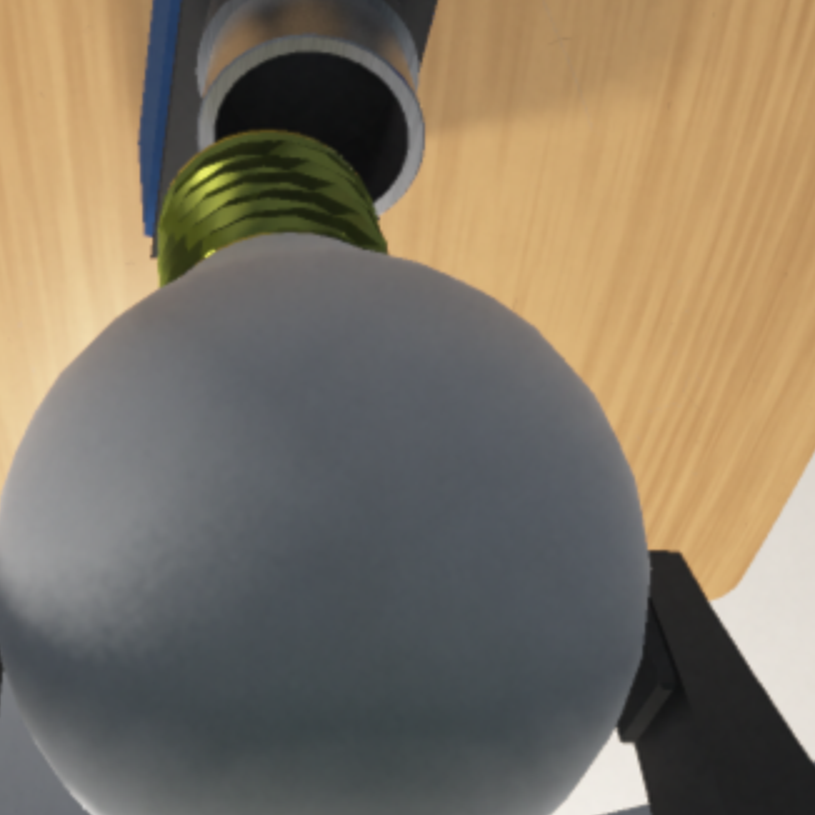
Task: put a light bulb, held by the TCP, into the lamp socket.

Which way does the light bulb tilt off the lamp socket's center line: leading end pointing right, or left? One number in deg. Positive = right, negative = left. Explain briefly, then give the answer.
Leading end at (265, 220)
50 mm back along its center line: (312, 515)
If it were straight, that would be at (250, 515)
The difference has a component of 61.9 px right
At about 12.09 px/mm, that's 61.9 / 12.09 = 5.1 mm
Its back end leans asin(5.1 / 50) = 6° that way, so its leading end points left
Answer: -6
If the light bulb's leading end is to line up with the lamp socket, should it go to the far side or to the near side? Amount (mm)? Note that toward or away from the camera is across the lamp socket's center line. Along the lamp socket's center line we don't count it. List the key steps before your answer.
Leading end at (265, 220), lamp socket at (311, 139)
Gap along the axis ≈ 22.7 mm
Pushed straight in, it lands at (269, 144)
Its miss has a component of 5.5 px to the far side
Scale that way ≈ 6.35 px/mm
Offset = 5.5 / 6.35 = 0.9 mm
Answer: near side, 0.9 mm
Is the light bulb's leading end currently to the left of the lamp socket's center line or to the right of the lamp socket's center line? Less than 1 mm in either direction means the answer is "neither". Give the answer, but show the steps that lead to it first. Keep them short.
Leading end at (265, 220), lamp socket at (311, 139)
Gap along the axis ≈ 22.7 mm
Pushed straight in, it lands at (269, 144)
Its miss has a component of 42.5 px left
Scale that way ≈ 7.27 px/mm
Offset = 42.5 / 7.27 = 5.8 mm
Answer: left
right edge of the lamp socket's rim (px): (408, 143)
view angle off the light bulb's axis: 29°
